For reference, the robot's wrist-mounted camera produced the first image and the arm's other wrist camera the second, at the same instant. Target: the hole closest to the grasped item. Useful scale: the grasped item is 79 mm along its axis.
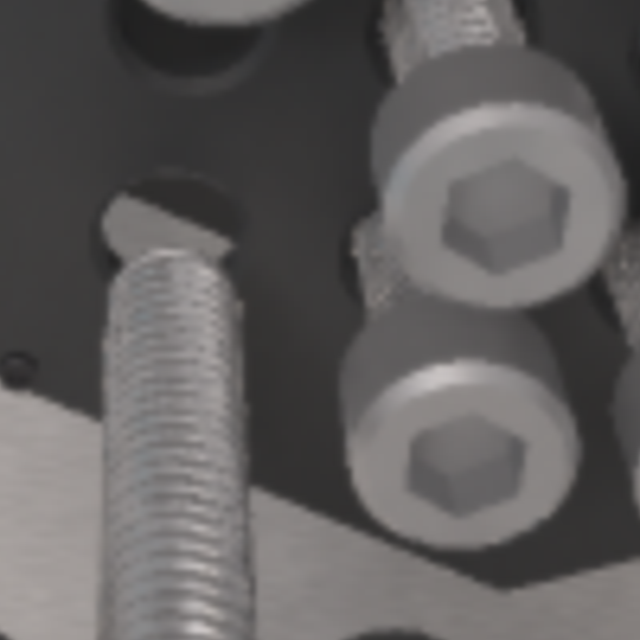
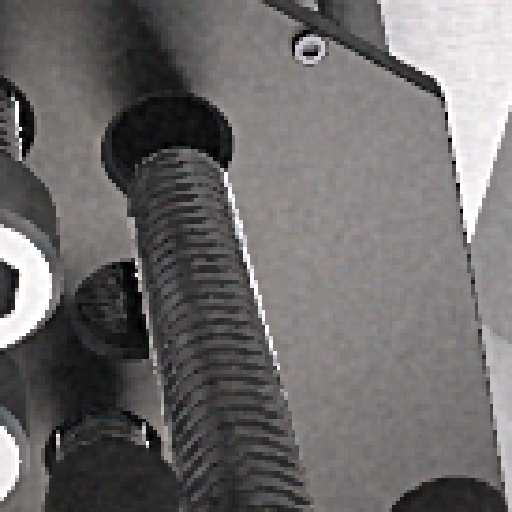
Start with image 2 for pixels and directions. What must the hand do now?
It's lined up and straight, so slide it straight in.
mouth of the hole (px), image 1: (171, 242)
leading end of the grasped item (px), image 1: (173, 299)
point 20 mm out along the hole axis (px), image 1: (175, 362)
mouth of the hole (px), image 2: (167, 148)
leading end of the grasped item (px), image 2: (176, 189)
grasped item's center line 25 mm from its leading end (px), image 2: (205, 320)
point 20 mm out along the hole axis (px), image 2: (186, 243)
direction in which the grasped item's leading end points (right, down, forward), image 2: [-0.10, -0.43, 0.90]
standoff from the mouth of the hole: 9 mm
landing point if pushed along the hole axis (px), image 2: (167, 146)
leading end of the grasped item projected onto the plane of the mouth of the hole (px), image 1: (171, 245)
